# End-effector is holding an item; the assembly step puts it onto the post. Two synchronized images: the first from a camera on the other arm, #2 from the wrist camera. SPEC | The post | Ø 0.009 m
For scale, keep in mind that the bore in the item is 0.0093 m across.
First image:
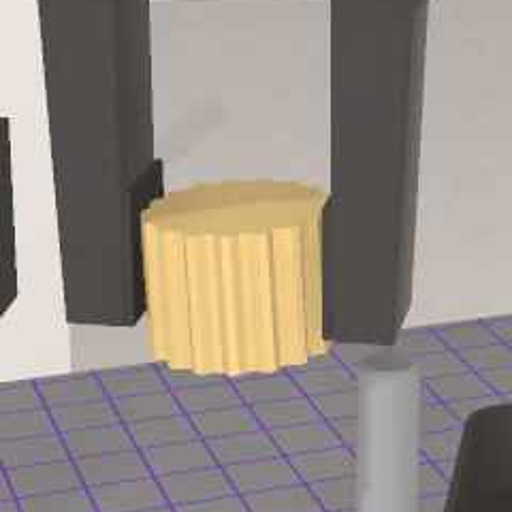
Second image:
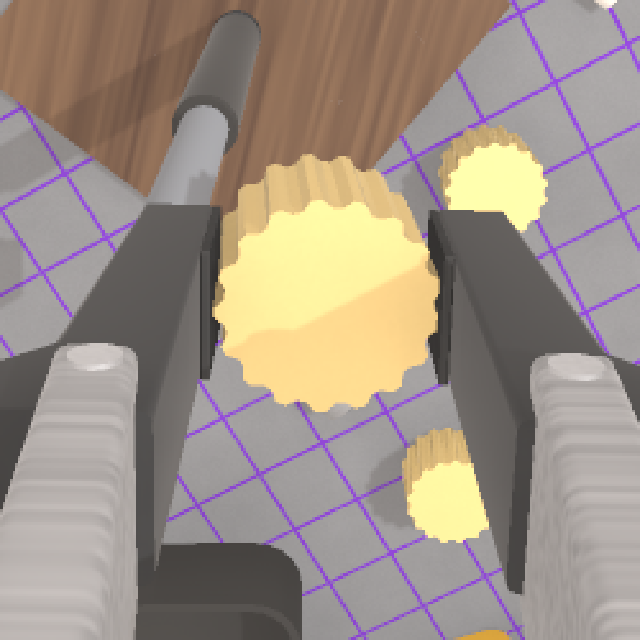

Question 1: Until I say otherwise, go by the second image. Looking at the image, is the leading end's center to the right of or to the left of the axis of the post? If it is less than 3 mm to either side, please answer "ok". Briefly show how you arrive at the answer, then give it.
Leading end at (318, 251), post at (164, 243)
Gap along the axis ≈ 1.9 mm
Pushed straight on, it lands at (318, 246)
Its miss has a component of 151.9 px to the right
Scale that way ≈ 7.45 px/mm
Offset = 151.9 / 7.45 = 20.4 mm
So: right
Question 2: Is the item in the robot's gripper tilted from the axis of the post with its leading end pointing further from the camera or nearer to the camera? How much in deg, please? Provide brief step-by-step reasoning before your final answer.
If it were straight, the item would be seen about 20° from end-on
It's seen about 20° from end-on
Its back end leans 20 - 20 = 0°
So: 0°
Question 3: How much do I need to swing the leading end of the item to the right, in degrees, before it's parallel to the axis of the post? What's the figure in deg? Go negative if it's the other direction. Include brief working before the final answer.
Leading end at (318, 251)
10 mm back along its center line: (323, 278)
If it were straight, that would be at (318, 278)
The difference has a component of 4.6 px to the right
At about 8.0 px/mm, that's 4.6 / 8.0 = 0.6 mm
Its back end leans asin(0.6 / 10) = 3° that way, so its leading end points to the left
So: 3
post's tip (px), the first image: (388, 361)
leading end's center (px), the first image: (246, 339)
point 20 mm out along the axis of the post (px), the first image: (391, 227)
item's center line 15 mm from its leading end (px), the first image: (239, 238)
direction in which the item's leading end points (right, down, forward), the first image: [0.03, 0.97, 0.24]
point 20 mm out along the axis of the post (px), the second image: (144, 300)
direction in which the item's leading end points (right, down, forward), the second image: [-0.05, -0.29, 0.96]
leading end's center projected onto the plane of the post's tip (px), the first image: (246, 351)
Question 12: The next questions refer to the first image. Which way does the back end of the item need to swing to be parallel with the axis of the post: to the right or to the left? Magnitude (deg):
right, 3°
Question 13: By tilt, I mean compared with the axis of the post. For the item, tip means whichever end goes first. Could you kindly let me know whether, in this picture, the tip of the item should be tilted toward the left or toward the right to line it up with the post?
The tip should be tilted toward the left.
